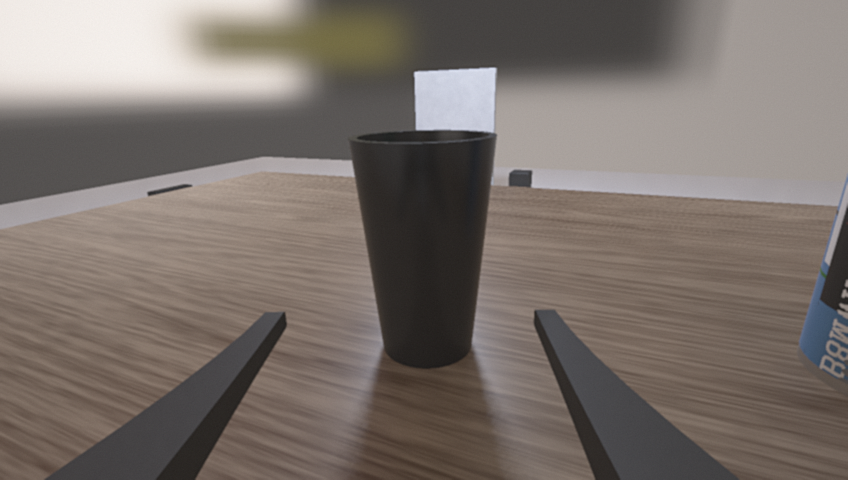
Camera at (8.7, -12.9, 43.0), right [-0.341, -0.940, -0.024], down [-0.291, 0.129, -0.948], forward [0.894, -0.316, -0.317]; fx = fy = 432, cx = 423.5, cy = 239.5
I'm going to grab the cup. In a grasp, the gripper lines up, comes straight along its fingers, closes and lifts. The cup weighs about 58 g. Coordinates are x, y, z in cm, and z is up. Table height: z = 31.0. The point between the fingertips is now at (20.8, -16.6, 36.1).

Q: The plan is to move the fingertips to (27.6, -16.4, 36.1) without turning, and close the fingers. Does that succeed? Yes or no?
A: No
